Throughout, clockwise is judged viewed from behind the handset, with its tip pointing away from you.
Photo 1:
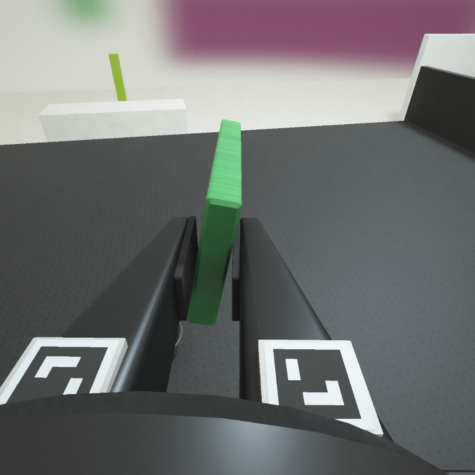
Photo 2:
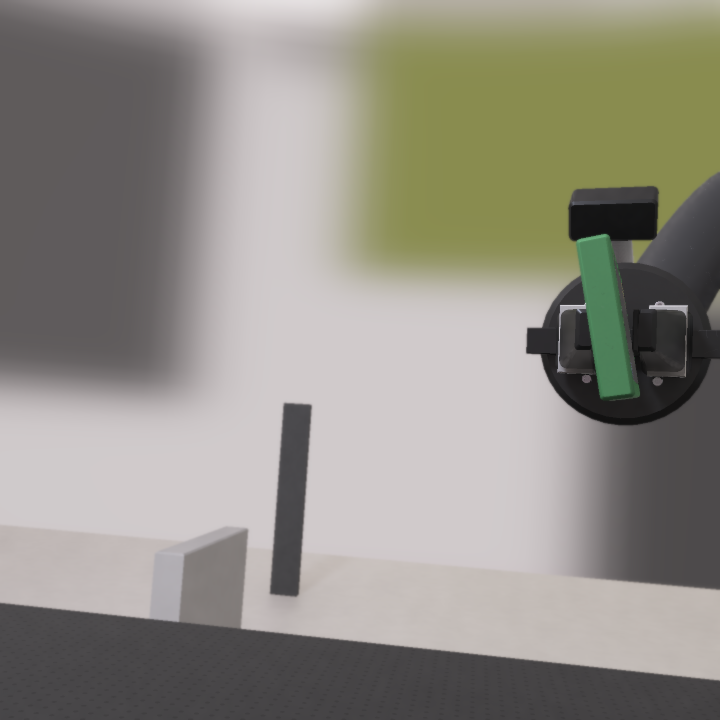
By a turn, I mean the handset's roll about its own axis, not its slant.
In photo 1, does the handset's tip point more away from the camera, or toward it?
Away
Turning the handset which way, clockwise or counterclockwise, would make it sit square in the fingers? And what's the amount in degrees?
Counterclockwise, 10 degrees
